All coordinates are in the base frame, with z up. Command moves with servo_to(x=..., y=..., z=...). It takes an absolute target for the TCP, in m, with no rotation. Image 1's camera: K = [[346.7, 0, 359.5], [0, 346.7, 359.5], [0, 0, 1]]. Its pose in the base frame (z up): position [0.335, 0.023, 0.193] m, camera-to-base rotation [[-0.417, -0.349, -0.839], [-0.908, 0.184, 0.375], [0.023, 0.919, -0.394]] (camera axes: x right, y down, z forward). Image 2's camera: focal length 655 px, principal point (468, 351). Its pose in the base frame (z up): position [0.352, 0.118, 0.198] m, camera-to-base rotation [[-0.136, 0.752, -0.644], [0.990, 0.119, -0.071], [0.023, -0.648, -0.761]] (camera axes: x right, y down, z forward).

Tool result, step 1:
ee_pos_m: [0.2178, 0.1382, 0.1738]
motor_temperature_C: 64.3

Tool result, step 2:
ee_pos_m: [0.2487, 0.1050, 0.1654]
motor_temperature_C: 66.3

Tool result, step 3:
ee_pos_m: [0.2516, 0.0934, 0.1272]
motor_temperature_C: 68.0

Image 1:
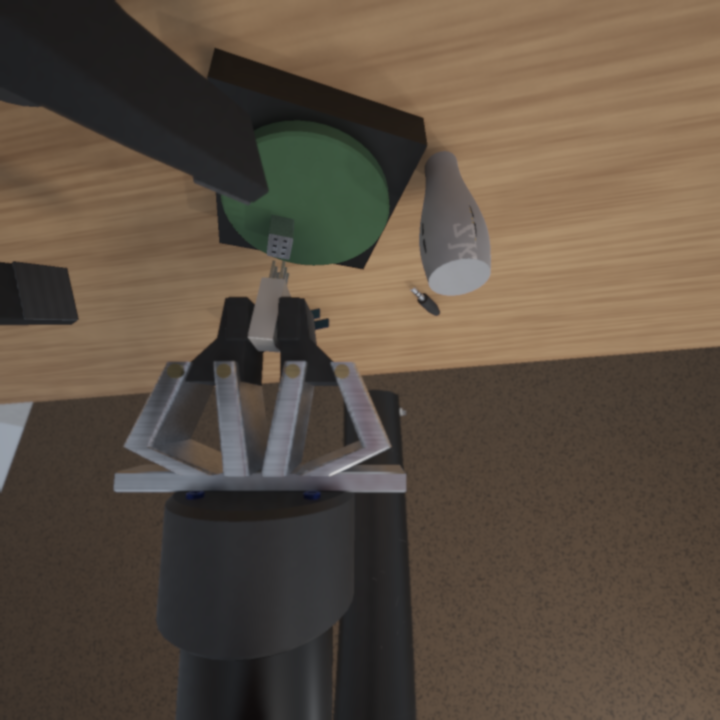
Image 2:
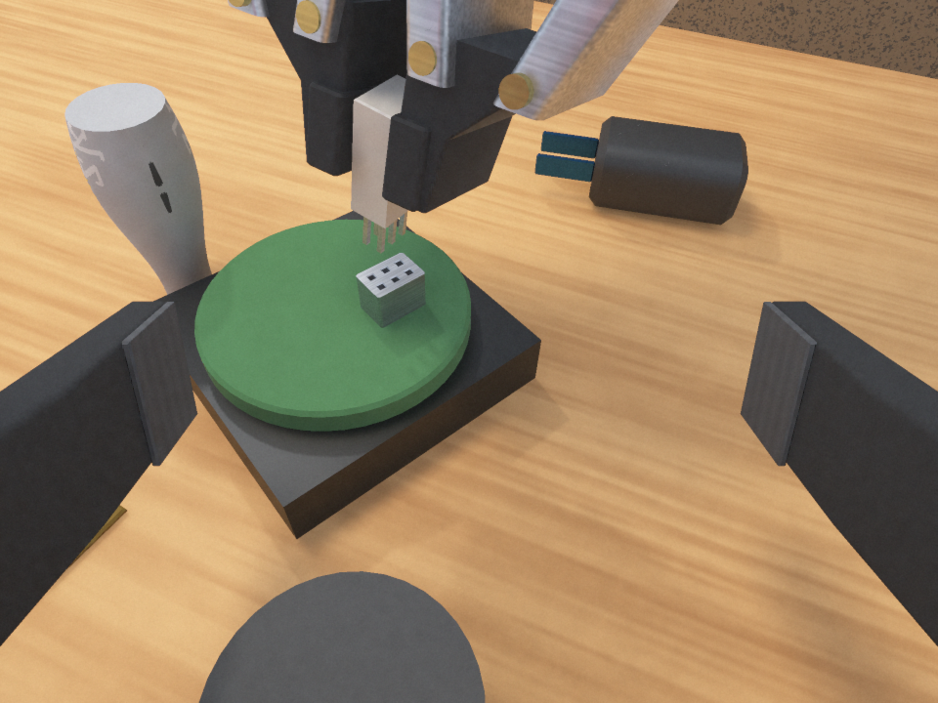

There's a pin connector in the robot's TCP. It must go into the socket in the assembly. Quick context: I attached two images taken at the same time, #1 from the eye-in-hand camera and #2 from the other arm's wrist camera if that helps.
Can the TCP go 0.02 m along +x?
servo_to(x=0.2716, y=0.0934, z=0.1272)

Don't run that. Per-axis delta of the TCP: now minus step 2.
[0.0029, -0.0116, -0.0382]

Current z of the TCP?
0.1272

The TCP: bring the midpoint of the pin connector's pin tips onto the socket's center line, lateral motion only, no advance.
servo_to(x=0.2525, y=0.0942, z=0.1272)
